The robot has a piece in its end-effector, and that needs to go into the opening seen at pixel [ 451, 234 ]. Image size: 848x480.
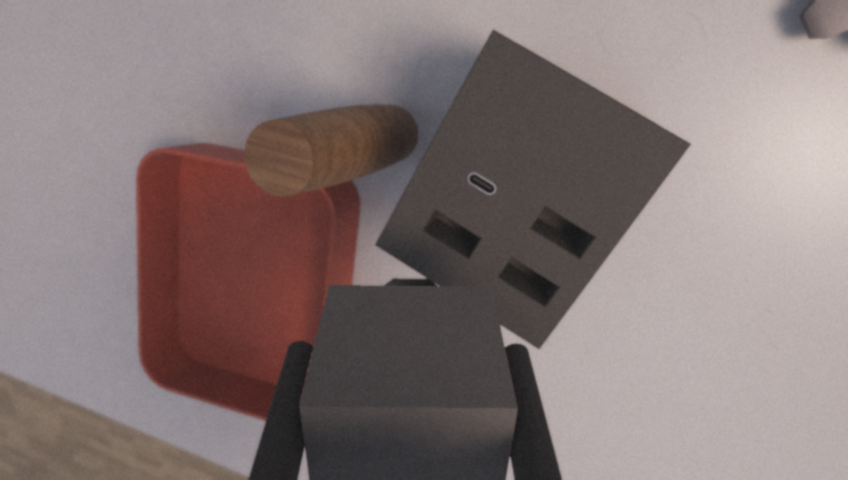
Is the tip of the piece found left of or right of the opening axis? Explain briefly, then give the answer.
Leading end at (410, 284), opening at (451, 234)
Gap along the axis ≈ 17.9 mm
Pushed straight in, it lands at (425, 266)
Its miss has a component of 25.4 px left
Scale that way ≈ 2.95 px/mm
Offset = 25.4 / 2.95 = 8.6 mm
=> Left
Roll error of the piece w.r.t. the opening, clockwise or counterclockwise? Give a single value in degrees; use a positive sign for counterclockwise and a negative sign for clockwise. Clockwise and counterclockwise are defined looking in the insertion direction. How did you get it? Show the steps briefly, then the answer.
Across its leading end, its midline runs from (393, 284) to (428, 284)
Matched to the opening, that would run from (395, 277) to (426, 290)
So it's rolled about 26° counterclockwise
=> 26
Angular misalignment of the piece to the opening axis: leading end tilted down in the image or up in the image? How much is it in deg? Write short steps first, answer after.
Leading end at (410, 284)
50 mm back along its center line: (408, 414)
If it were straight, that would be at (346, 360)
The difference has a component of 54.0 px down in the image
At about 4.06 px/mm, that's 54.0 / 4.06 = 13.3 mm
Its back end leans asin(13.3 / 50) = 15° that way, so its leading end points up in the image
=> Up, 15°
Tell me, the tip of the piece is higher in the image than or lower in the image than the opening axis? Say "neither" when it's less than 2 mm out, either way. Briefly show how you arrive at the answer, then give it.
Leading end at (410, 284), opening at (451, 234)
Gap along the axis ≈ 17.9 mm
Pushed straight in, it lands at (425, 266)
Its miss has a component of 34.0 px down in the image
Scale that way ≈ 2.9 px/mm
Offset = 34.0 / 2.9 = 11.7 mm
=> Lower
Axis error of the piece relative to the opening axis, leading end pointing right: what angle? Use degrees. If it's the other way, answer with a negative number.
-15
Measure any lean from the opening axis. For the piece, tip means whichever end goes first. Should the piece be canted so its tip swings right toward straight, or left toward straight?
Right
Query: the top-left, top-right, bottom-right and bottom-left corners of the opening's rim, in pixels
(434, 209), (480, 238), (468, 258), (422, 230)
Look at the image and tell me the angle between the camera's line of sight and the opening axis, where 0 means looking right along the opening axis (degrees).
19°
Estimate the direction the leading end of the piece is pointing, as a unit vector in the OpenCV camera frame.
[-0.02, -0.50, 0.87]
